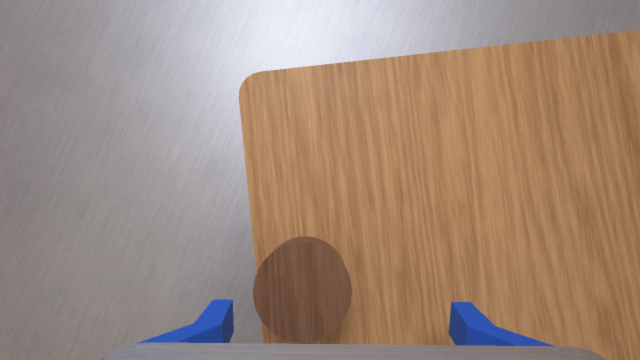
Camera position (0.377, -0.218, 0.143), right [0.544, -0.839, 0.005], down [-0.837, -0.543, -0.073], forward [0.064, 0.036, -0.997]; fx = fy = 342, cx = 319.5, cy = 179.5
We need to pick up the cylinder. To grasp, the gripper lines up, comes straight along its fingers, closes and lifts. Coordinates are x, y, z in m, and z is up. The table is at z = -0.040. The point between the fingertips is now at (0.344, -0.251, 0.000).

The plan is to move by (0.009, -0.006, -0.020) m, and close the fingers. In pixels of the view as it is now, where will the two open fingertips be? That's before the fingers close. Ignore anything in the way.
(266, 292) and (455, 294)

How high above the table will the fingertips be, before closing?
0.020 m

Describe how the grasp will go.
A finger hits the cylinder on the way in.

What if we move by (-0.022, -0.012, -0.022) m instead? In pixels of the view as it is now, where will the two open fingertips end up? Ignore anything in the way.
(240, 356) and (429, 358)

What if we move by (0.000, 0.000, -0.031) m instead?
(248, 296) and (426, 297)
